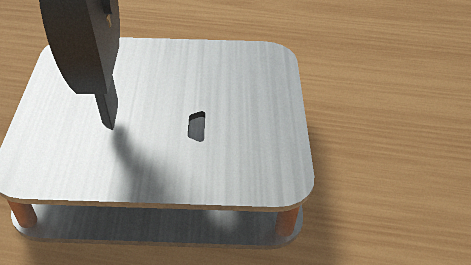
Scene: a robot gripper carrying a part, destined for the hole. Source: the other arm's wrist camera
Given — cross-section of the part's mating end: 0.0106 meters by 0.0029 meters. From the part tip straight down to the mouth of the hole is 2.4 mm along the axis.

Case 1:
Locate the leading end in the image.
(111, 119)
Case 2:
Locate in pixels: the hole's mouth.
(196, 125)
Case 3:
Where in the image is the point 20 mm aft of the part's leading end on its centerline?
(95, 55)
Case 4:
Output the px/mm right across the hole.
3.7
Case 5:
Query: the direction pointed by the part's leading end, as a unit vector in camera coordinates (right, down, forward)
[0.03, 0.60, 0.80]
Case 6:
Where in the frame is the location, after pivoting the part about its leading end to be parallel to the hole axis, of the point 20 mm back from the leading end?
(99, 53)
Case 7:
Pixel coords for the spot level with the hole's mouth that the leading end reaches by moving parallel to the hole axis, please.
(112, 126)
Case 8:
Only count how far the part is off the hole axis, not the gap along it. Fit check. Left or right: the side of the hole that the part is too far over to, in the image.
Left
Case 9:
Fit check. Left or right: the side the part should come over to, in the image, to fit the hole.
Right
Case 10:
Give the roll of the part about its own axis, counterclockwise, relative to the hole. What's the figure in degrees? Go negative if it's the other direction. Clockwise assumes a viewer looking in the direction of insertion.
0
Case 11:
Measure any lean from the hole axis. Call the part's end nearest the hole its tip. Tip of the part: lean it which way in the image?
Left
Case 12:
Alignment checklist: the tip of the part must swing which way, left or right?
left
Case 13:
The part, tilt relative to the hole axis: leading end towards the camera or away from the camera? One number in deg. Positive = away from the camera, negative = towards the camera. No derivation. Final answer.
+1
